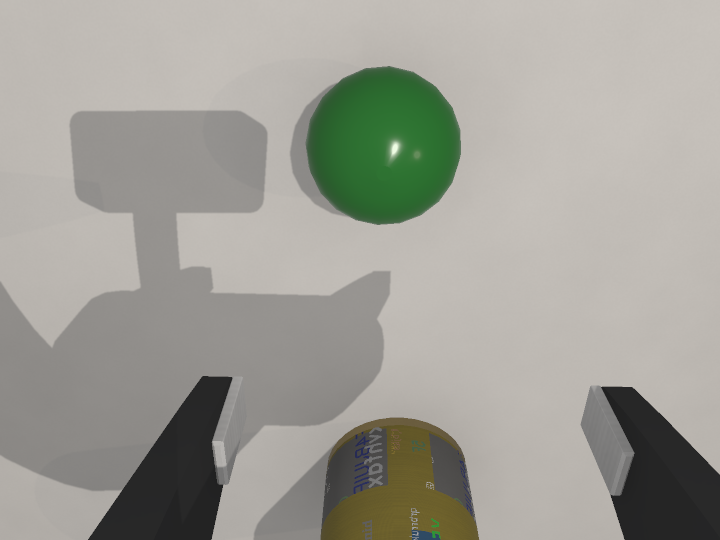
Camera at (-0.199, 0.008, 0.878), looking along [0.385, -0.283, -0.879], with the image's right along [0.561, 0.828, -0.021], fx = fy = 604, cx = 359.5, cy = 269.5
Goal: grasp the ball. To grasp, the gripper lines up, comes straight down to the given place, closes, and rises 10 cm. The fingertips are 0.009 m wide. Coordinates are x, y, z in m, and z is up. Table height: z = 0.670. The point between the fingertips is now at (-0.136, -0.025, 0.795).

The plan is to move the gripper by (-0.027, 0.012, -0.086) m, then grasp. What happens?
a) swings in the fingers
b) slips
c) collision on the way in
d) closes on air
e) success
b

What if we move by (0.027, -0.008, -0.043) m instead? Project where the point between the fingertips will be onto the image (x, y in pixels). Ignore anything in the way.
(433, 370)

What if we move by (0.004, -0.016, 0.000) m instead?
(351, 449)

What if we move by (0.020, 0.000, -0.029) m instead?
(451, 371)
